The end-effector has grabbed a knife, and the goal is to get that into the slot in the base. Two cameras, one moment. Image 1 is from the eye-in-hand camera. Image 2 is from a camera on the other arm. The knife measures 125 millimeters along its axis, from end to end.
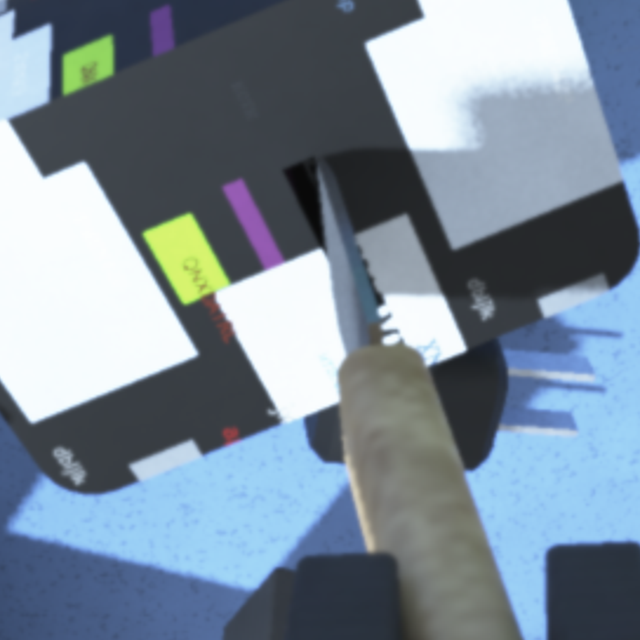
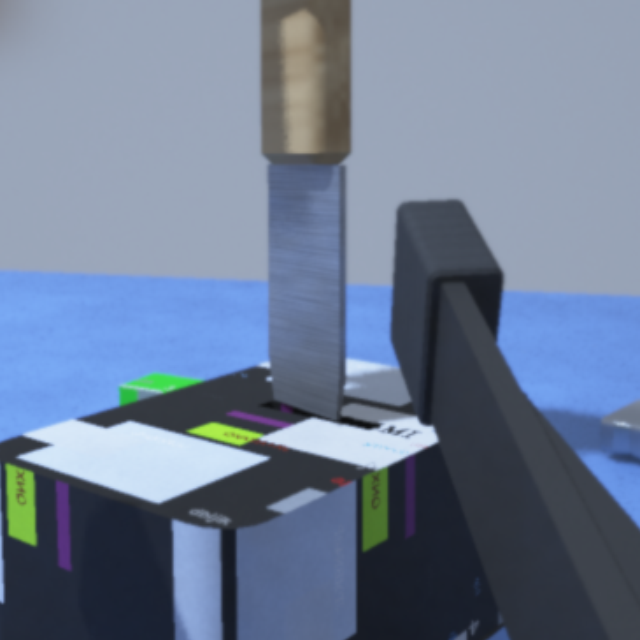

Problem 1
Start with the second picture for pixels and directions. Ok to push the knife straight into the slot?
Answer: Not yet. Swing the knife's tail end 3° toward the camera, pivoting on its leading end. Roll it 18° counterclockwise, as seen from its tail end. Move the knife 2.3 mm right and 1.6 mm toward the camera. Then slide it straight in.

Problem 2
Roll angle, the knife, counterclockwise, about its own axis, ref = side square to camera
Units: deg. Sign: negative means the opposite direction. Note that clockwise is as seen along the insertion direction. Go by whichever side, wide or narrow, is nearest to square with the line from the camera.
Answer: 35
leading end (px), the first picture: (327,225)
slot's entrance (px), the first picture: (335,240)
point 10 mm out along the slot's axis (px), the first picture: (344,278)
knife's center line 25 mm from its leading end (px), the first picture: (355,320)
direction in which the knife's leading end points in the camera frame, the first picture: [-0.22, -0.62, 0.75]
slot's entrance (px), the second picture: (318,414)
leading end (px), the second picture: (305,409)
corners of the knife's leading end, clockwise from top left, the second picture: (274,399), (277,399), (340,420), (336,420)
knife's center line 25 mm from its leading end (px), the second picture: (305,272)
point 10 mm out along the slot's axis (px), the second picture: (318,360)
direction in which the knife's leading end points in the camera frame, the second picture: [0.01, 1.00, 0.06]
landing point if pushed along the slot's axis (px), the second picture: (305,412)
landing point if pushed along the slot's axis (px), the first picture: (326,223)

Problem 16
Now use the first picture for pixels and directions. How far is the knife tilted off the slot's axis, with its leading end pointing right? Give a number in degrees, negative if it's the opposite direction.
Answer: -2

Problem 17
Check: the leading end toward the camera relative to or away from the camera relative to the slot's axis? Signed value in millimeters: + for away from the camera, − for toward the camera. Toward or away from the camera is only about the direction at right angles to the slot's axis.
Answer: -2.7

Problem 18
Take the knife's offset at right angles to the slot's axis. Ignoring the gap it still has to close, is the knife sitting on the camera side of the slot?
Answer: Yes
